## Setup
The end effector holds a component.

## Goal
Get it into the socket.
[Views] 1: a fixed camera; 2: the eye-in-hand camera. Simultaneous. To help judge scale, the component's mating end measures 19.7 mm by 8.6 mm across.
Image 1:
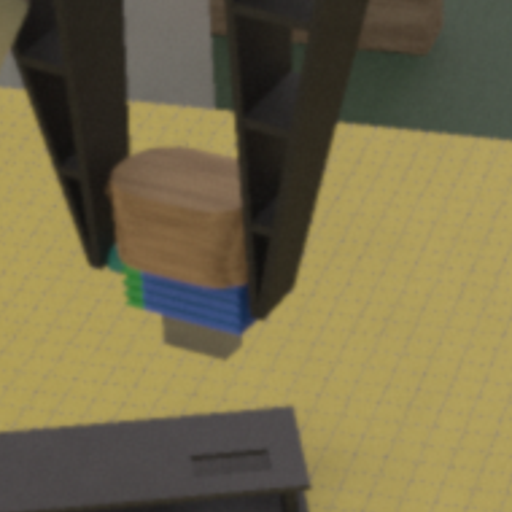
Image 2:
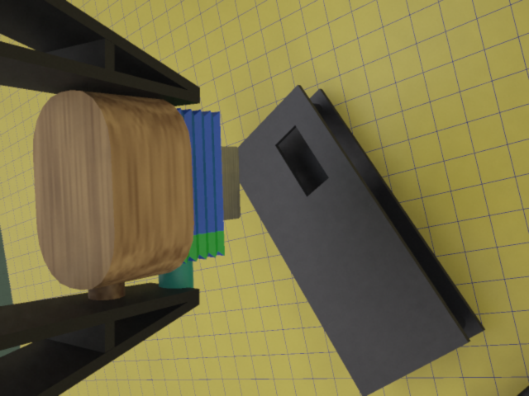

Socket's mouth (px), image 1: (230, 462)
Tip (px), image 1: (203, 345)
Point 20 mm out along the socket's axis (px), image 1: (226, 402)
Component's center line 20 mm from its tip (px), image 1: (199, 279)
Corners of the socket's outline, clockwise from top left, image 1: (190, 455), (267, 448), (271, 470), (193, 477)
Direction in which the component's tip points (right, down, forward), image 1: [0.02, 0.77, 0.64]
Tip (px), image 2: (228, 182)
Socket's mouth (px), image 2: (301, 160)
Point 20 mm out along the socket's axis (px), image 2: (263, 161)
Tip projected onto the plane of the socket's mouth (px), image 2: (302, 178)
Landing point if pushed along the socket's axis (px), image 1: (211, 458)
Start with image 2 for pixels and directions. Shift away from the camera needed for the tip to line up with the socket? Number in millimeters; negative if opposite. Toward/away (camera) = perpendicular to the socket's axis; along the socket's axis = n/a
1
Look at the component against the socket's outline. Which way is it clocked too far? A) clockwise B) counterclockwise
A
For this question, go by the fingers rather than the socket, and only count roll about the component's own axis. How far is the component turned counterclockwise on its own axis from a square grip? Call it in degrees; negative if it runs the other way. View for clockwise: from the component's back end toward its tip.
-0.1
